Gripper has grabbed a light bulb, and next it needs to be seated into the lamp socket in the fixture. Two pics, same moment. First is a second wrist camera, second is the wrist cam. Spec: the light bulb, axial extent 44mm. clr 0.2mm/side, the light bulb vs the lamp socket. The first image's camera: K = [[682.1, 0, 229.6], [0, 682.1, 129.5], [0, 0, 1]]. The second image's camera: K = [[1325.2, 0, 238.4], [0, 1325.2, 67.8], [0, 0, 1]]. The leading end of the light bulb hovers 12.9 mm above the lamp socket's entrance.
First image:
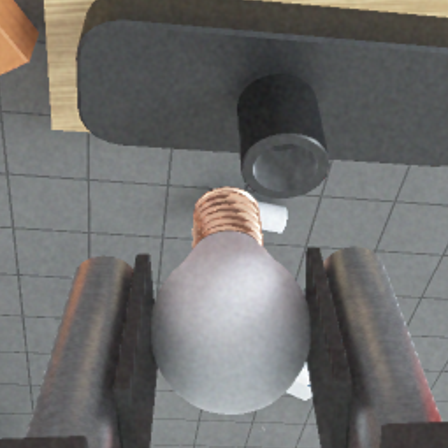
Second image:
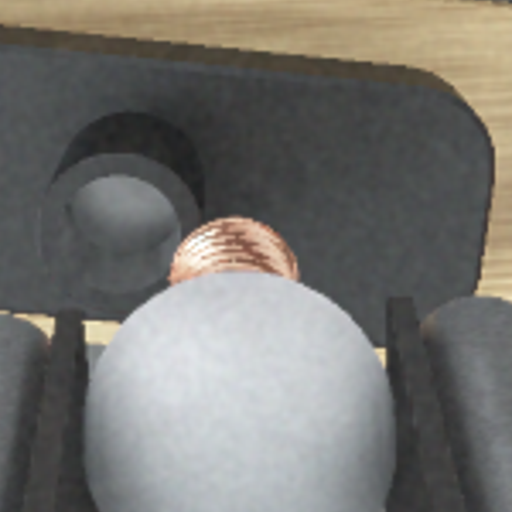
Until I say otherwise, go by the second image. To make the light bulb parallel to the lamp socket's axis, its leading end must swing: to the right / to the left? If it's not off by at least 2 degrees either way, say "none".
none
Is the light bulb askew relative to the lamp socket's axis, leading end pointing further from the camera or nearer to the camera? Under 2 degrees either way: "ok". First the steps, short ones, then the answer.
Leading end at (234, 272)
30 mm back along its center line: (239, 426)
If it were straight, that would be at (238, 389)
The difference has a component of 37.5 px further from the camera
At about 10.79 px/mm, that's 37.5 / 10.79 = 3.5 mm
Its tail end leans asin(3.5 / 30) = 7° that way, so its leading end points nearer to the camera
Answer: Nearer
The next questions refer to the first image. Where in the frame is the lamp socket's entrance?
(285, 168)
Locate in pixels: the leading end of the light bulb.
(226, 211)
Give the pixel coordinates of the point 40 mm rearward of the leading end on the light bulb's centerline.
(232, 374)
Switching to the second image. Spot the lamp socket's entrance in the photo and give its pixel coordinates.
(119, 235)
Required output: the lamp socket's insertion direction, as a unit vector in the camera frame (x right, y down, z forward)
[-0.02, -0.19, 0.98]
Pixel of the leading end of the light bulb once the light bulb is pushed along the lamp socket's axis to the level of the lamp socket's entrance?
(232, 235)
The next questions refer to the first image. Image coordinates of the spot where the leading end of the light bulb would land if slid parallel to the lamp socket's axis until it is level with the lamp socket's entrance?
(225, 168)
